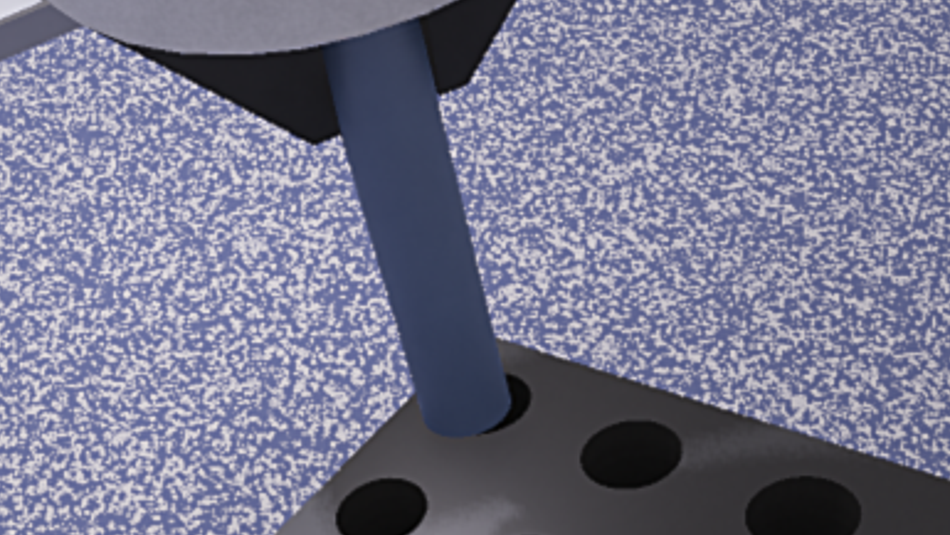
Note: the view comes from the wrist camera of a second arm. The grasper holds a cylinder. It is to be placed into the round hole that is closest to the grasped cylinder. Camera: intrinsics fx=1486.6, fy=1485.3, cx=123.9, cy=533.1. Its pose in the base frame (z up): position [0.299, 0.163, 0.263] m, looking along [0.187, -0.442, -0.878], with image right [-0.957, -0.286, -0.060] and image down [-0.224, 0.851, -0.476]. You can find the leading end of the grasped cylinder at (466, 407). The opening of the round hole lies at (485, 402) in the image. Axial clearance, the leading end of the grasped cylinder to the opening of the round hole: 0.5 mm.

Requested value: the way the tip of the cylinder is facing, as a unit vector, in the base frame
[-0.37, 0.21, -0.91]
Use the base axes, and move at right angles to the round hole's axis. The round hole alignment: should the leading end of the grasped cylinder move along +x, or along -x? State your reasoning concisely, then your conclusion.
Move right ≈ 3.5 mm, along [-0.89, -0.37, 0.27]
Move farther from the camera ≈ 0.5 mm, along [0.29, -0.91, -0.28]
x: 3.5 × -0.89 + 0.5 × 0.29 = -3.0 mm
Answer: -x
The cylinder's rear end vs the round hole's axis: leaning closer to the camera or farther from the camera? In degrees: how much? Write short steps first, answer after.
If it were straight, the cylinder would be seen about 48° from end-on
It's seen about 50° from end-on
Its rear end leans 50 - 48 = 2° farther from the camera, so its tip points closer to the camera
Answer: Farther, 2°
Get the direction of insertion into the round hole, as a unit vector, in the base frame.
[-0.35, 0.18, -0.92]
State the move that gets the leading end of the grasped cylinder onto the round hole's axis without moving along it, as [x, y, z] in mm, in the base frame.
[-2.9, -1.8, 0.8]
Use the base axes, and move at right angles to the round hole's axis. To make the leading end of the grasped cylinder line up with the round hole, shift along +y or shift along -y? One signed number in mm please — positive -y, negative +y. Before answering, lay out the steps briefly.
Move right ≈ 3.5 mm, along [-0.89, -0.37, 0.27]
Move farther from the camera ≈ 0.5 mm, along [0.29, -0.91, -0.28]
y: 3.5 × -0.37 + 0.5 × -0.91 = -1.8 mm
Answer: +1.8
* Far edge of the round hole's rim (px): (477, 374)
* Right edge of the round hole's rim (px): (530, 390)
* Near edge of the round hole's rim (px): (493, 432)
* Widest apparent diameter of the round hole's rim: 93 px
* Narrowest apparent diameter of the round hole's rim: 60 px
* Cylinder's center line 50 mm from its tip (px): (403, 173)
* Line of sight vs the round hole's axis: 48°
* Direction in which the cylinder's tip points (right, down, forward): [0.34, 0.69, 0.63]
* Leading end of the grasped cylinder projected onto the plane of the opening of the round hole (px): (466, 409)
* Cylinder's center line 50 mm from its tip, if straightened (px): (406, 179)
